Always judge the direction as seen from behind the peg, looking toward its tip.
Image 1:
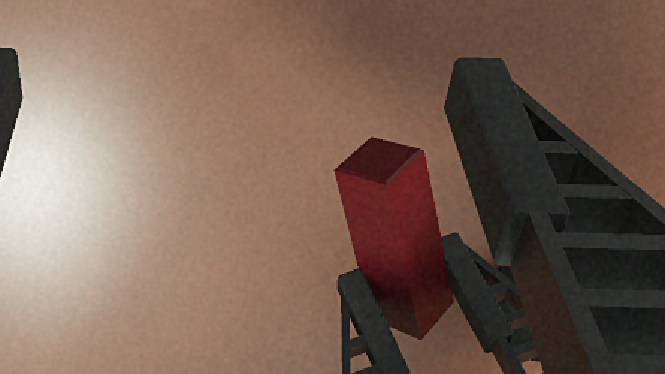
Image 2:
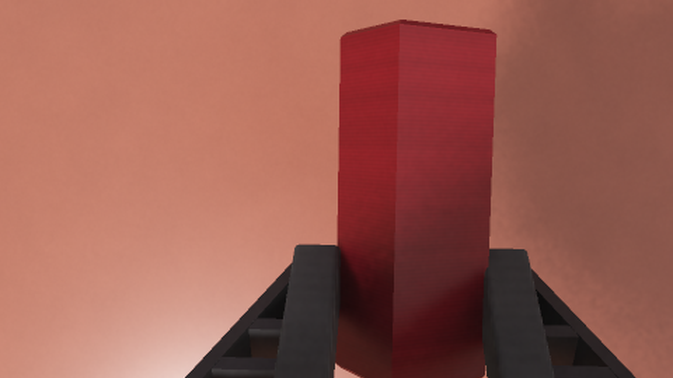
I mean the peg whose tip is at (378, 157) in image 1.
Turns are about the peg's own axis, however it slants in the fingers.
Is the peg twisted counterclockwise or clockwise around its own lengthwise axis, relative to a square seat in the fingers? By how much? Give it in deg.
clockwise, 32 degrees
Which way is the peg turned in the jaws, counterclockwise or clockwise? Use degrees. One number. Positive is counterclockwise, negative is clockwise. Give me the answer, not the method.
-32
